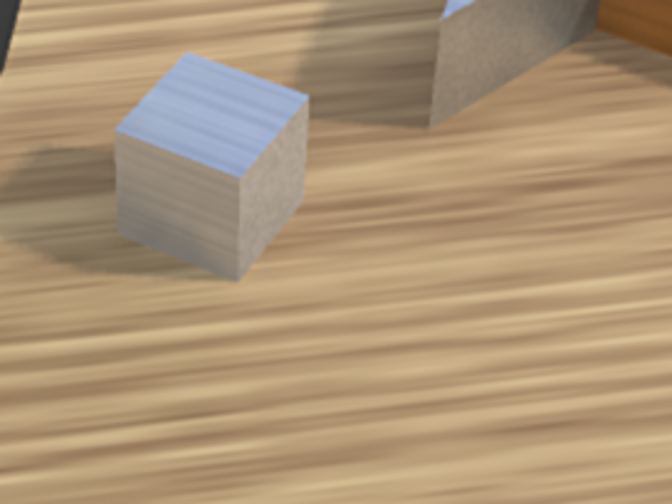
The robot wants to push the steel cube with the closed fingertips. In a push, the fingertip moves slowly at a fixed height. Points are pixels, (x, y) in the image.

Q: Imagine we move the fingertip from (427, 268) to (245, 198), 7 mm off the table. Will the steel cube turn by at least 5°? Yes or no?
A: No
